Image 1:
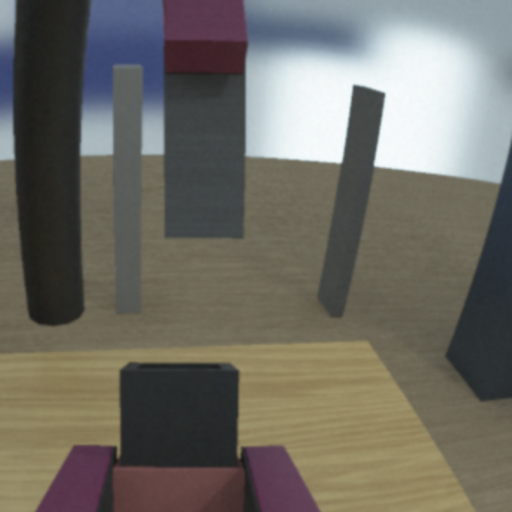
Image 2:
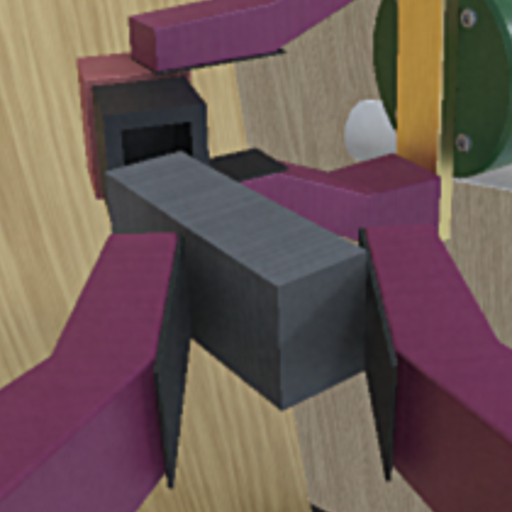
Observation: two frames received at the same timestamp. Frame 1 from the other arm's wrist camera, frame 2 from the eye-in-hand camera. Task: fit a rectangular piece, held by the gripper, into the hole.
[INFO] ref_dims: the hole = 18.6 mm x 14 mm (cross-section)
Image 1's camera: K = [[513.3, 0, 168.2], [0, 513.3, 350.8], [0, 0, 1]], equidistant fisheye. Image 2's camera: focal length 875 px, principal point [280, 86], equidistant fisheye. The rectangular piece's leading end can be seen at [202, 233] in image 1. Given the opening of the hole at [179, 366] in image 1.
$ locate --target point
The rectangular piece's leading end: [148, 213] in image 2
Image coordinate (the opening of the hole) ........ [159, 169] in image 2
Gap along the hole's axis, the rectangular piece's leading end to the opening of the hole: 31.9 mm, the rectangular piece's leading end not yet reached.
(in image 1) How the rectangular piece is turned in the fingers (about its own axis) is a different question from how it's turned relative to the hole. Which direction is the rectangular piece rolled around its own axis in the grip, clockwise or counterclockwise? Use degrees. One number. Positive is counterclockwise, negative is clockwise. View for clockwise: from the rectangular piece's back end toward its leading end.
0

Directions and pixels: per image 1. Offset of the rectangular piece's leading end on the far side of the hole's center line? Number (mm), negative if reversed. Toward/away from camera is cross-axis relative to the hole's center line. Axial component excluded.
7

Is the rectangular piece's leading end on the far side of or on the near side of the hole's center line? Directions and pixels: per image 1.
Far side

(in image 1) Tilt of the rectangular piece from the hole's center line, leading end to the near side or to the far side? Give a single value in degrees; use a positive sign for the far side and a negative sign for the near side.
19

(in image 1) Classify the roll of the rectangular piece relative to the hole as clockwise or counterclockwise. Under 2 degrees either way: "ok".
ok

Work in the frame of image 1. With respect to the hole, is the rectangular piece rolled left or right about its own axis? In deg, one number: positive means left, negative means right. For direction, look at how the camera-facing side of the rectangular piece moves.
0

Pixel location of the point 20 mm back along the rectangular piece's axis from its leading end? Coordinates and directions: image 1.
[203, 151]

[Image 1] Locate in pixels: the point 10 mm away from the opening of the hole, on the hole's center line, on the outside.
[179, 322]

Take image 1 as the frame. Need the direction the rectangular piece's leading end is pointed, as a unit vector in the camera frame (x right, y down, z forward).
[0.00, 0.92, 0.39]

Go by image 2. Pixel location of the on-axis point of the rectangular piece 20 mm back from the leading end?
[215, 260]

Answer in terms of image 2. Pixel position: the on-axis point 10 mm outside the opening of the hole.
[168, 188]

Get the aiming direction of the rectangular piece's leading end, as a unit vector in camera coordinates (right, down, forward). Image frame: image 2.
[-0.60, -0.22, 0.77]

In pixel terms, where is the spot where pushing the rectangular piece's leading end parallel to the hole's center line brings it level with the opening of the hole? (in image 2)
[121, 147]

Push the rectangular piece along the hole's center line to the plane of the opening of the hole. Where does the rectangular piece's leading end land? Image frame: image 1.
[202, 363]

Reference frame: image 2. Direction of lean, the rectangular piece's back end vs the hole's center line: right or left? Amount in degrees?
18 degrees right

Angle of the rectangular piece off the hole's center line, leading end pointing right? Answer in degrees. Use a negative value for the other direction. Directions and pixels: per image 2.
-18

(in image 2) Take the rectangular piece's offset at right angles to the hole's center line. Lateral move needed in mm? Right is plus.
5 mm

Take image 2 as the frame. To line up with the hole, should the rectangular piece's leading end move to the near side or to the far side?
Far side
